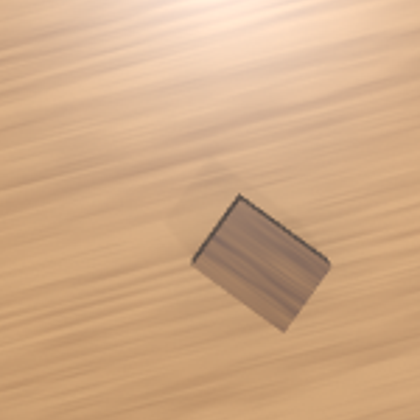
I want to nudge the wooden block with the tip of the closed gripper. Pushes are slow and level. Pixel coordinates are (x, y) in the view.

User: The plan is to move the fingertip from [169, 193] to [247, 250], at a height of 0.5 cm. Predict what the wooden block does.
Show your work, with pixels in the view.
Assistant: In the view, it goes mostly right.
The center of mass is at [260, 262].
The push's line passes through the center of mass.
Pushing right, through the center of mass, slides it with almost no turn.
Answer: It slides along with almost no turn.
